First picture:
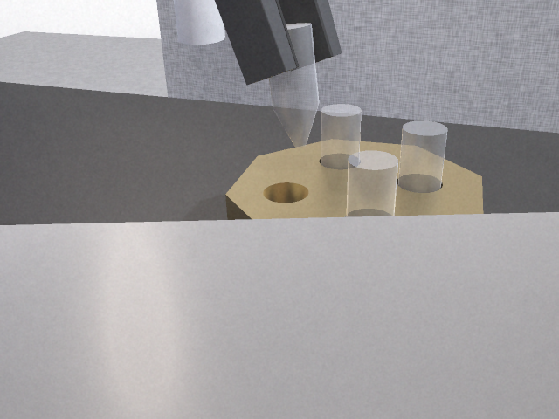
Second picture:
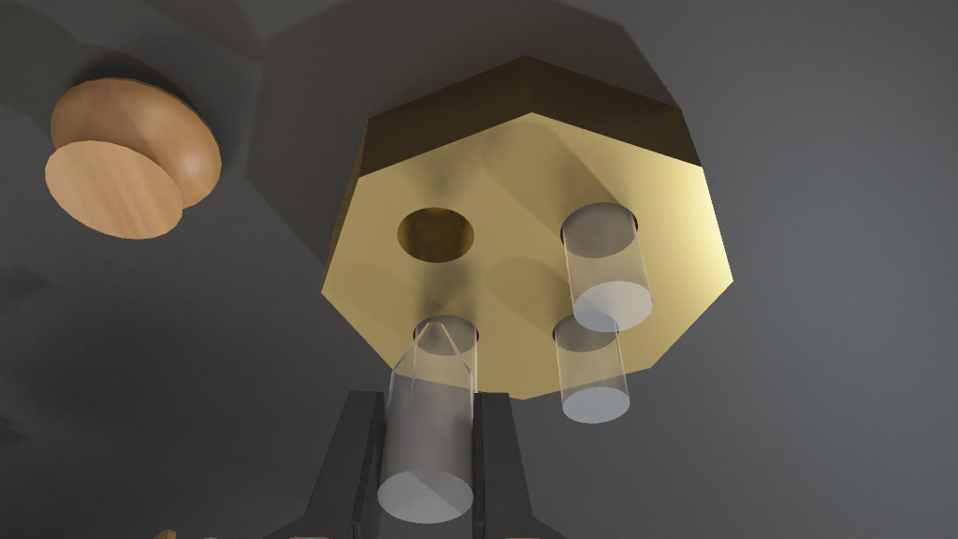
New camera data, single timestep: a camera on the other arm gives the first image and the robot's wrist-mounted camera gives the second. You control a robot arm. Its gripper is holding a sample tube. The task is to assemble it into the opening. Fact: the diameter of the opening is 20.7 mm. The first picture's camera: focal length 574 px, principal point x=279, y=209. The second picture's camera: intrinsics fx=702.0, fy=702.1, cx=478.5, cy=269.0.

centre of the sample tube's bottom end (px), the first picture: x=300, y=145
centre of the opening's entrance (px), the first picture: x=285, y=192
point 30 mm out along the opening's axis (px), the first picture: x=284, y=129
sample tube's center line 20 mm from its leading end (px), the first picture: x=295, y=98
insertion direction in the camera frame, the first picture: [0.03, 0.88, 0.47]
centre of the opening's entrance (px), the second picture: x=435, y=236
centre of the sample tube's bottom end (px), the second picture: x=434, y=328
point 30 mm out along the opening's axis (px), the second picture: x=432, y=323
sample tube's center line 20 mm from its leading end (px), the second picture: x=431, y=388
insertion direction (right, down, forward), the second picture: [-0.01, -0.73, 0.68]
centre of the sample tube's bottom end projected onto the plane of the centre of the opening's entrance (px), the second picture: x=437, y=258
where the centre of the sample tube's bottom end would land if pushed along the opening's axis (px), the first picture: x=300, y=197
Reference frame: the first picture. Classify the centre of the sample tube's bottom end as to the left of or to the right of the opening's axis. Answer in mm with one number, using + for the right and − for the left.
6.6
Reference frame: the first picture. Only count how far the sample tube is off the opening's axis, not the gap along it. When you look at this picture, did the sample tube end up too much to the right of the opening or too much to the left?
right
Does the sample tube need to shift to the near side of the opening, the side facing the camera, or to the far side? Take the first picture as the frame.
far
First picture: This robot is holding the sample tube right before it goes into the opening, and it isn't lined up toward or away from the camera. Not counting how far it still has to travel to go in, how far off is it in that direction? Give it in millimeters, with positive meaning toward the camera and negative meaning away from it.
+5.4 mm
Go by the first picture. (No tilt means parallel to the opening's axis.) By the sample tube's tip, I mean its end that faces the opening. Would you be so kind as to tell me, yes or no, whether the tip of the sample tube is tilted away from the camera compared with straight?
No
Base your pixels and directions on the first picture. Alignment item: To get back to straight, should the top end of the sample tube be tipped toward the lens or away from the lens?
The top end should be tipped 5° toward the lens.
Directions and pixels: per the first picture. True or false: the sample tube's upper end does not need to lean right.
false
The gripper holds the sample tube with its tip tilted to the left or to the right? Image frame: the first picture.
The tip is tilted to the right.
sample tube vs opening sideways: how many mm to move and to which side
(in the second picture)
0.7 mm, left
